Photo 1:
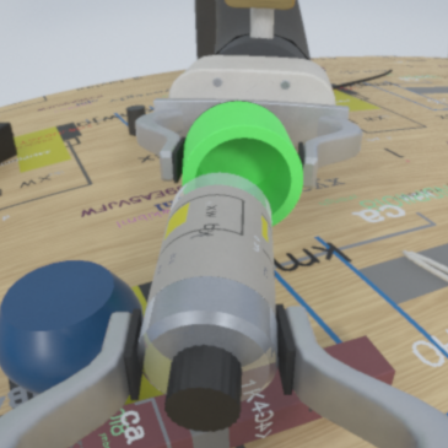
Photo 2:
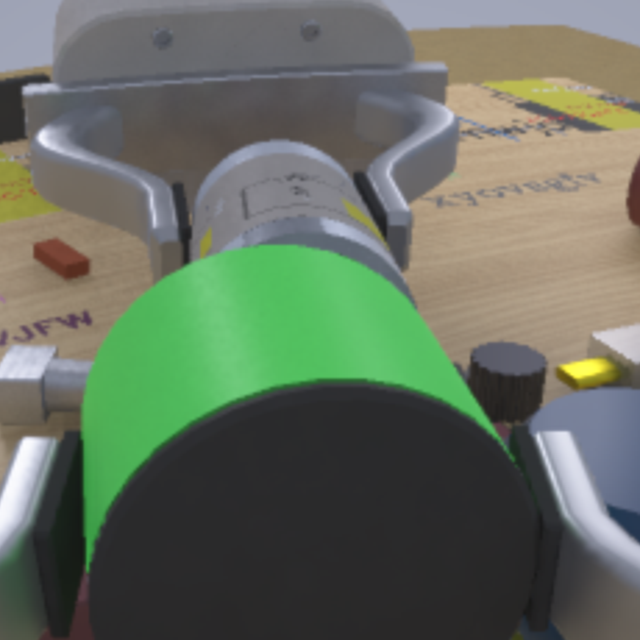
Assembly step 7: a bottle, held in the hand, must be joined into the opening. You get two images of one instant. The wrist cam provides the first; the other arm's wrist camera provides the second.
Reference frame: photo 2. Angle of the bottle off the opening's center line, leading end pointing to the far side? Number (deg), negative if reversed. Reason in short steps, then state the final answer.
Leading end at [307, 349]
50 mm back along its center line: [283, 247]
If it were straight, that would be at [257, 230]
The difference has a component of 23.6 px to the far side
At about 5.08 px/mm, that's 23.6 / 5.08 = 4.6 mm
Its tail end leans asin(4.6 / 50) = 5° that way, so its leading end points to the near side
Answer: -5
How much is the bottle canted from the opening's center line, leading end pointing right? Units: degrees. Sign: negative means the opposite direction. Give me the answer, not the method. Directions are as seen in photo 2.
-4
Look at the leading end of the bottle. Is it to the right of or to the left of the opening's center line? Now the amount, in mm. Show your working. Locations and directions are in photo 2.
Leading end at [307, 349], opening at [265, 416]
Gap along the axis ≈ 21.4 mm
Pushed straight in, it lands at [338, 423]
Its miss has a component of 65.5 px right
Scale that way ≈ 8.06 px/mm
Offset = 65.5 / 8.06 = 8.1 mm
Answer: right, 8.1 mm
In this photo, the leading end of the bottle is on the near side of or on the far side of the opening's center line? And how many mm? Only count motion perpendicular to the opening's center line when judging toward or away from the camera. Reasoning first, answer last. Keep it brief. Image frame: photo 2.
Photo 2: leading end at [307, 349], opening at [265, 416]
Photo 1: leading end at [221, 214], opening at [243, 182]
Let g be the gap along the axis, d the offset away from photo 2's camera, and s the offset to the right in photo 2
s ≈ 8.1 mm
In photo 2 it looks 7.3 mm out along the axis: 0.5 g - 0.86 d + 0.05 s = 7.3
In photo 1 it looks 9.0 mm out along the axis: 0.41 g + 0.81 d - 0.42 s = 9.0
Solving: g = 21.5 mm, d = 4.5 mm
Answer: far side, 4.5 mm
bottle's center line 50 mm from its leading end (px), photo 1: [211, 316]
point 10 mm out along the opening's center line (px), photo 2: [254, 379]
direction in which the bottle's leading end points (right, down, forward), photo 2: [0.11, 0.49, -0.86]
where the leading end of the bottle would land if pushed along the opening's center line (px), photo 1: [218, 188]
